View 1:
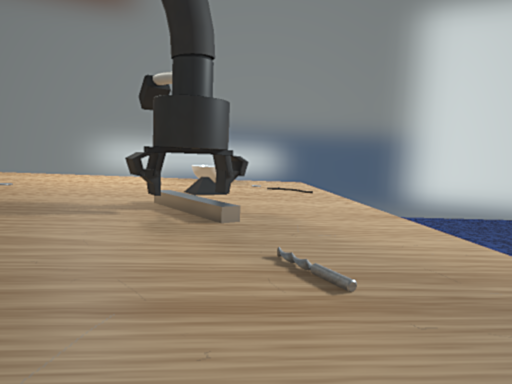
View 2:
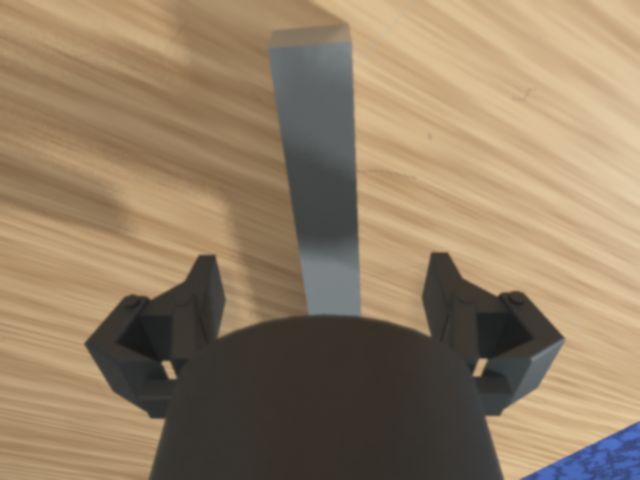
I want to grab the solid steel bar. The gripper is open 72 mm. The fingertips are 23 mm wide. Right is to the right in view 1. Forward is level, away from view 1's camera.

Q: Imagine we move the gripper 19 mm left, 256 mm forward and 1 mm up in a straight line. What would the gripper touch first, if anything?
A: Nothing
